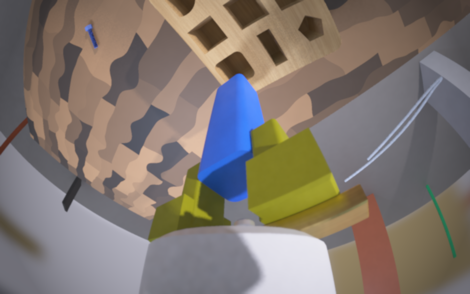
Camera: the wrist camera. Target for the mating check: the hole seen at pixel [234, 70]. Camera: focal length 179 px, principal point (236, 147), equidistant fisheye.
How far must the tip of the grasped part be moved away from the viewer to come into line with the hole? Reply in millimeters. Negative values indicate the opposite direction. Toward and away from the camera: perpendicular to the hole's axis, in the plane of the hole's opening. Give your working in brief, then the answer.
Tip at (237, 92), hole at (234, 70)
Gap along the axis ≈ 19.4 mm
Pushed straight in, it lands at (238, 85)
Its miss has a component of 14.1 px away from the viewer
Scale that way ≈ 0.9 px/mm
Offset = 14.1 / 0.9 = 15.7 mm
Answer: -15.7

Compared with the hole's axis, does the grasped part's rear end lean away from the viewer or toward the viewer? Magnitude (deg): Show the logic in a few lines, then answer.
If it were straight, the grasped part would be seen about 26° from end-on
It's seen about 23° from end-on
Its rear end leans 26 - 23 = 3° toward the viewer, so its tip points away from the viewer
Answer: toward, 3°

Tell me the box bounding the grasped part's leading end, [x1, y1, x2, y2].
[214, 71, 259, 112]

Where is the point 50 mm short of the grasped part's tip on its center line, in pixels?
(237, 120)

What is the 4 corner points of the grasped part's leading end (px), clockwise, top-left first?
(214, 90), (240, 71), (259, 95), (234, 112)

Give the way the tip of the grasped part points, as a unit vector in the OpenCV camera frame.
[0.00, -0.64, 0.77]

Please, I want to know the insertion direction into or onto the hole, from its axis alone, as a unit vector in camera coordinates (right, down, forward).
[0.06, -0.68, 0.73]

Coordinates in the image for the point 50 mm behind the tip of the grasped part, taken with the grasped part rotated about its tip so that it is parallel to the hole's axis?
(233, 122)
